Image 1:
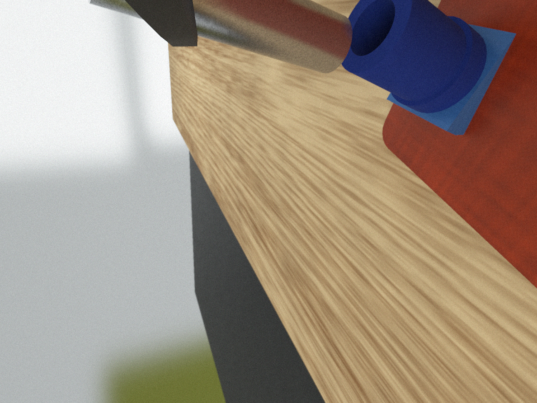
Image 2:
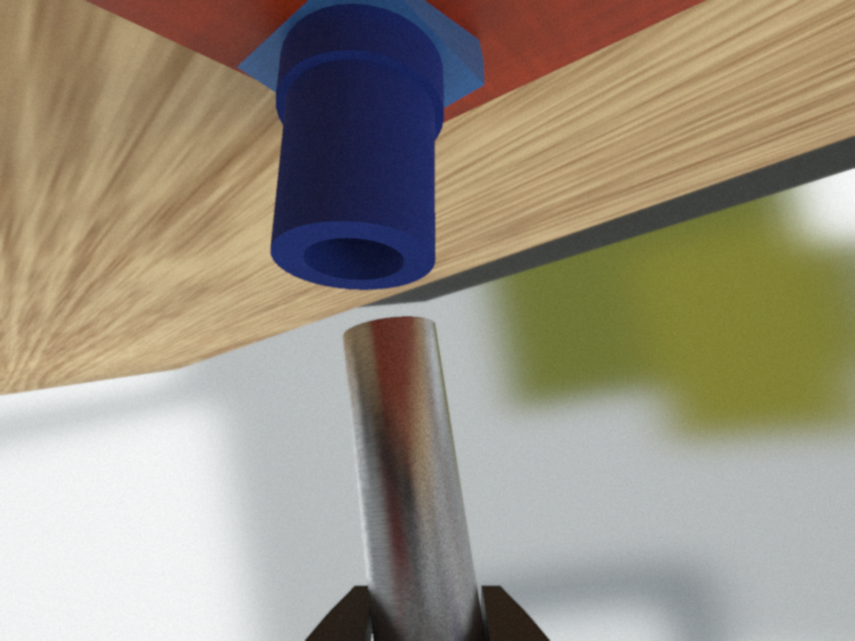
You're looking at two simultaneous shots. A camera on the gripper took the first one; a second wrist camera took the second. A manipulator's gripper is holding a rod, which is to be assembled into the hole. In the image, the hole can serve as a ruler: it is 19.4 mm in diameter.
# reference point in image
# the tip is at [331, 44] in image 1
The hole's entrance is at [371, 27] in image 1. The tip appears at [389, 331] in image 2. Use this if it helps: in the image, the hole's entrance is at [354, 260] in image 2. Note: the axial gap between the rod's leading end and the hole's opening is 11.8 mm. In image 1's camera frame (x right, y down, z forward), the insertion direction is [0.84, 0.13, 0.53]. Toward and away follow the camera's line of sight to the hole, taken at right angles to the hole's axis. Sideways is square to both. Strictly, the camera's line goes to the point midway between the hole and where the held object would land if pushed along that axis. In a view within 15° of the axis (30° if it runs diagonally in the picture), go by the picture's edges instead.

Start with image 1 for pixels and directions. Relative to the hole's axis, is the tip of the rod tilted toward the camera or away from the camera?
Away

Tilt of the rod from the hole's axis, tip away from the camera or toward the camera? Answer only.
Away

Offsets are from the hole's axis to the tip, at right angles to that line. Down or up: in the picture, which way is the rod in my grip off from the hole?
down

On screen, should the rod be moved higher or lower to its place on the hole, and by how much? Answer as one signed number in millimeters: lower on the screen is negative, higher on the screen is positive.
+10.6 mm

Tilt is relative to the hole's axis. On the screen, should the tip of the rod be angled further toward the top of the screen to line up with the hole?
No

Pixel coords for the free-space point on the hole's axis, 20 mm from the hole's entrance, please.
[329, 0]

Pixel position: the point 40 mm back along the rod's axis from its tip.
[227, 6]

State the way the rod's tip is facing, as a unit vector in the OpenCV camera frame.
[0.83, -0.01, 0.56]

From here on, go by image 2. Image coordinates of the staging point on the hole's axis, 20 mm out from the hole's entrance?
[349, 361]

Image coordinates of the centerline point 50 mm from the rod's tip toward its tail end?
[425, 606]

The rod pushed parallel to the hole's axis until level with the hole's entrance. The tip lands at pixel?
[390, 277]

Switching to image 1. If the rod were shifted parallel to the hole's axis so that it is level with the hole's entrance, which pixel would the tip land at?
[354, 57]
